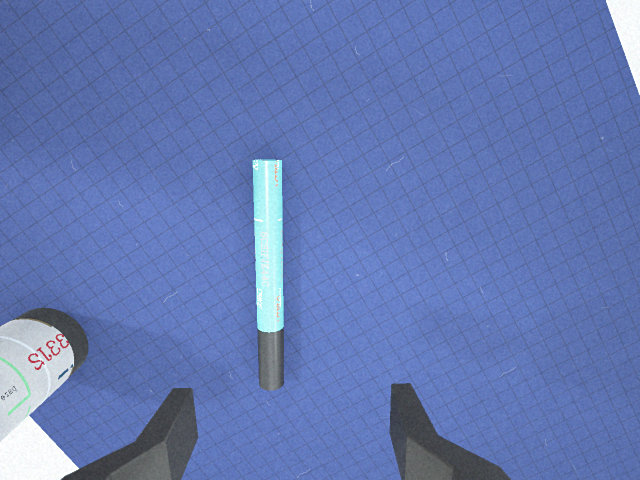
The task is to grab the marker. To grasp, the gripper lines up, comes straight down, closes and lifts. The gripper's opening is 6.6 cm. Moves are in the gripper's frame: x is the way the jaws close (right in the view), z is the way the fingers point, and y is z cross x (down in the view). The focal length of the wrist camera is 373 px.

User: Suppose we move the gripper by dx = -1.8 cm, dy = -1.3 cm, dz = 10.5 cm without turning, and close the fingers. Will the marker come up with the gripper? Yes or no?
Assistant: Yes

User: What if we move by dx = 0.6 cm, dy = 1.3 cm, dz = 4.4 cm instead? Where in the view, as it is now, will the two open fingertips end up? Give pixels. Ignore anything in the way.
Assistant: (241, 369) and (384, 366)

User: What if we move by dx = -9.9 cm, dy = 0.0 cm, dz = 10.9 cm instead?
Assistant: (91, 293) and (198, 291)

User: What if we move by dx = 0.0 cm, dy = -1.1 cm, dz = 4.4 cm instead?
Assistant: (224, 323) and (372, 320)

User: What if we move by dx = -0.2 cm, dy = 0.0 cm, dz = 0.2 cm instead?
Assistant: (192, 409) and (383, 405)

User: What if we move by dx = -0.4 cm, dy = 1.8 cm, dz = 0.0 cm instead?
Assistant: (189, 457) and (378, 453)

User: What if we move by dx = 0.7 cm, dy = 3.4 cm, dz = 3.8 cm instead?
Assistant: (243, 419) and (387, 416)

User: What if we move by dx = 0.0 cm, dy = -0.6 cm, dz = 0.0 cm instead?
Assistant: (193, 398) and (390, 394)
